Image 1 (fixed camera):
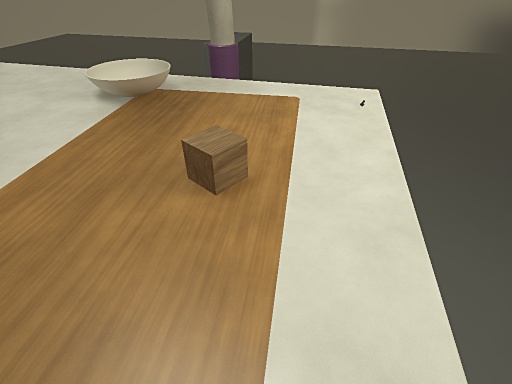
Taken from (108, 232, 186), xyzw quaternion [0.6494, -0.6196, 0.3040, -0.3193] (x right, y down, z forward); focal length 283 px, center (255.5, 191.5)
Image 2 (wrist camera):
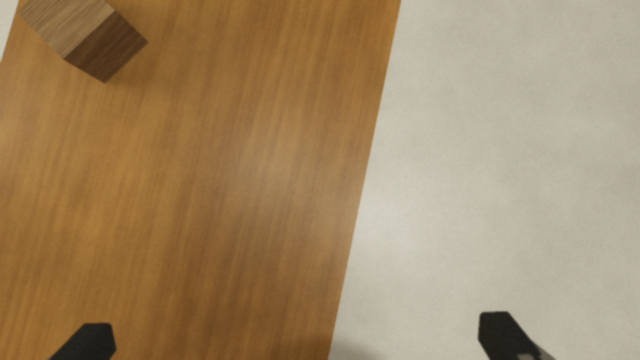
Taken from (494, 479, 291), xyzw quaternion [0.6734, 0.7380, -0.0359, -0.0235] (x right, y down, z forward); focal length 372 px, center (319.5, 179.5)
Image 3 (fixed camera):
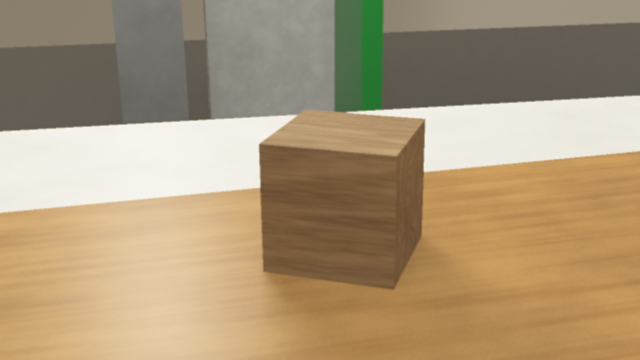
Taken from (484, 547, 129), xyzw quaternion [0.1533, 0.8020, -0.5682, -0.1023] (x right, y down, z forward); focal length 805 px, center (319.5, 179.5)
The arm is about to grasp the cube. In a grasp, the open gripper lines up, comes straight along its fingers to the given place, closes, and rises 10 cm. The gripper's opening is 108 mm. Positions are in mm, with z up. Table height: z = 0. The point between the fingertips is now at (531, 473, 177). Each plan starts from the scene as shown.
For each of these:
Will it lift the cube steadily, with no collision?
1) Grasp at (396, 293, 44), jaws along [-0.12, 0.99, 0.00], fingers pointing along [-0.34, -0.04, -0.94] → No
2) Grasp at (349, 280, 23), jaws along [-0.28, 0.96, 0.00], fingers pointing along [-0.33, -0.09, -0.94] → No
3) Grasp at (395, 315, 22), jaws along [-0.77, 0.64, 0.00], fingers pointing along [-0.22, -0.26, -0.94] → No
